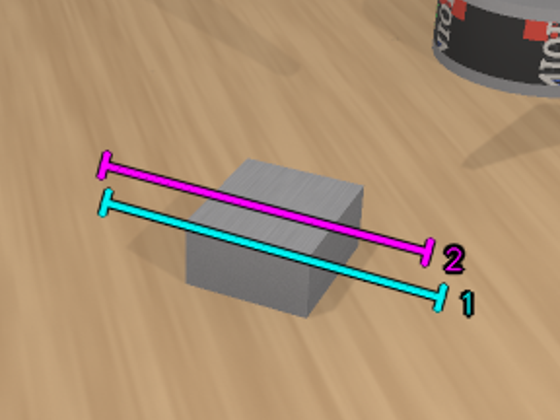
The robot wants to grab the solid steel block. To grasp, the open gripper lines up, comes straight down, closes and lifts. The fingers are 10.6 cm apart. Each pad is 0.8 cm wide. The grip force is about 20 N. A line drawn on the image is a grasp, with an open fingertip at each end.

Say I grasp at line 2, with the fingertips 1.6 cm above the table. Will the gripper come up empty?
No.
